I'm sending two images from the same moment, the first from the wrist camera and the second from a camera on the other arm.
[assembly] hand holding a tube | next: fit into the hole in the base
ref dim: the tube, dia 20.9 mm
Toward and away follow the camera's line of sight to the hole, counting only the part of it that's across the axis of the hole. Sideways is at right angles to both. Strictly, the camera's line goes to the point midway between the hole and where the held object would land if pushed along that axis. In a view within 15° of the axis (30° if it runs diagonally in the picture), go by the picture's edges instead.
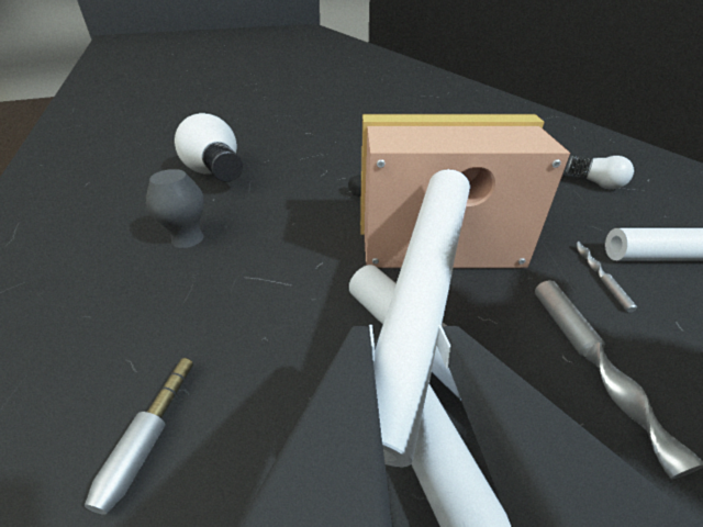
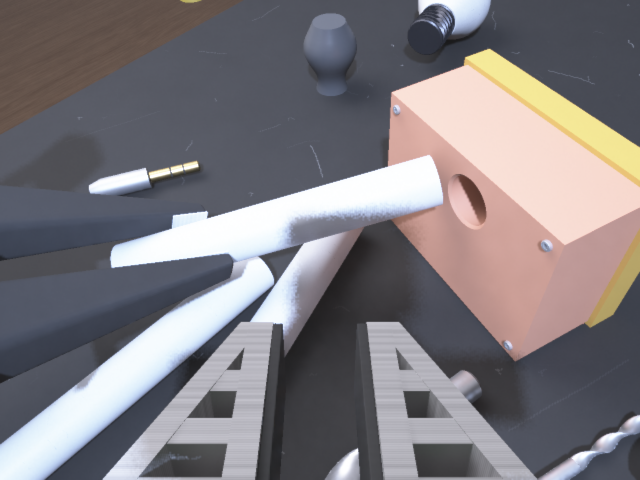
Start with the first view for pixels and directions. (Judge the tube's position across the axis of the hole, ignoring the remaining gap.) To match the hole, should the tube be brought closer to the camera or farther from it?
Farther

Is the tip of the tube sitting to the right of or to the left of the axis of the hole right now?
Left

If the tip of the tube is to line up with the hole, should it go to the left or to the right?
Right
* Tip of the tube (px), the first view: [448, 186]
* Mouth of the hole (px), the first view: [473, 187]
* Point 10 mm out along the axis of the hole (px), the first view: [477, 196]
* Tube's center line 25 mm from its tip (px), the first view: [440, 217]
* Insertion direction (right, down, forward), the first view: [0.00, -0.62, 0.79]
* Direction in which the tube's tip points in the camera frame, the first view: [0.32, -0.71, 0.62]
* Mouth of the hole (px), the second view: [466, 201]
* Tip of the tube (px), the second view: [435, 180]
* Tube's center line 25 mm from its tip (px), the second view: [375, 196]
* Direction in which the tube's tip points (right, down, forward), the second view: [0.96, -0.27, -0.08]
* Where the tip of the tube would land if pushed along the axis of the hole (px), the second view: [445, 175]
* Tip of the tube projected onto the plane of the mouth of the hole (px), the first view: [446, 182]

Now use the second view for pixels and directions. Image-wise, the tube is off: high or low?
High

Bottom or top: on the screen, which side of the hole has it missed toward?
top
